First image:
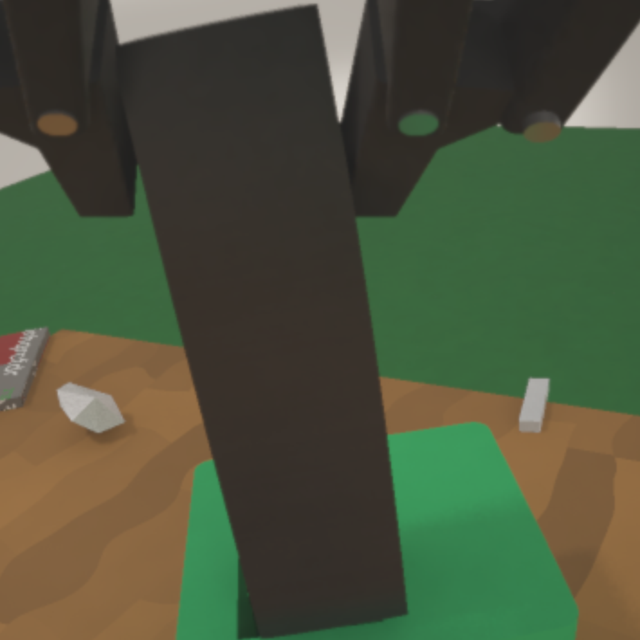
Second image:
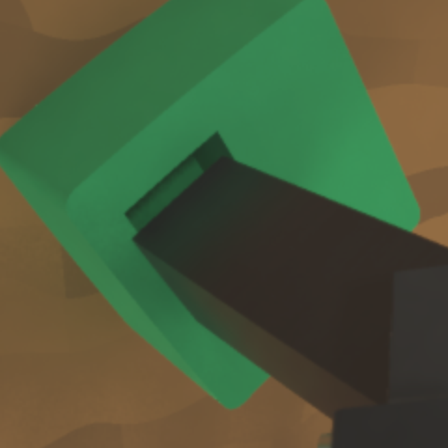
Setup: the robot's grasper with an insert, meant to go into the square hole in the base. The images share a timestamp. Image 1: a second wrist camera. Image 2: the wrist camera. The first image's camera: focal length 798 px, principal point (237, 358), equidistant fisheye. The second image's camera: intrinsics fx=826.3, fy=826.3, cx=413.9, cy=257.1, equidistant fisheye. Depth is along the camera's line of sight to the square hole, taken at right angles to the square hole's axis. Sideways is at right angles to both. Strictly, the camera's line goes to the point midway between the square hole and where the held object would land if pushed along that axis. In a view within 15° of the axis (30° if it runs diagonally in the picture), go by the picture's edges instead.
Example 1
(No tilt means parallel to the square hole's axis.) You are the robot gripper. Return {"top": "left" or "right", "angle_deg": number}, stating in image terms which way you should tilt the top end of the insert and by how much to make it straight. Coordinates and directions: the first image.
{"top": "right", "angle_deg": 2.1}

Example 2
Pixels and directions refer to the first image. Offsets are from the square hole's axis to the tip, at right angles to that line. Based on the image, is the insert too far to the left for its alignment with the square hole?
No

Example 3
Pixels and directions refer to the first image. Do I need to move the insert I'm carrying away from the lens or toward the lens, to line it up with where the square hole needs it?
I need to move it away from the lens.

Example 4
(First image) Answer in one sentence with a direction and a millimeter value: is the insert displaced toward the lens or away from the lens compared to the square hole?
It is displaced 2 mm toward the lens.
